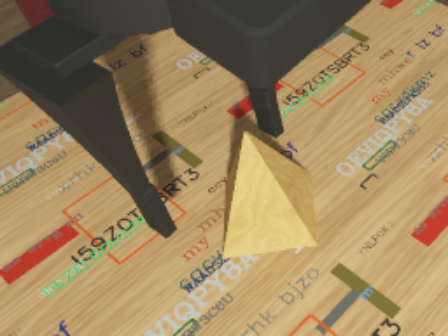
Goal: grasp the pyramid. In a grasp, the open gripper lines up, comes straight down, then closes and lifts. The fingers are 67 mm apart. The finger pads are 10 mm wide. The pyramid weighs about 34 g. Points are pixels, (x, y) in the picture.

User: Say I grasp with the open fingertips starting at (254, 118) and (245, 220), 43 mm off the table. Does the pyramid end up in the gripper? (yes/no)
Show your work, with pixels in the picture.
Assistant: Way in: clear.
The fingers overlap it by 23 mm from their tips.
Width at the pads: 18 mm
Once gripped, the pads press on it about 20° from head-on.
Weight: about 34 g
Center of mass: (264, 195), 2 mm horizontally from the middle of where it's gripped
The pads can hold that.
Answer: yes
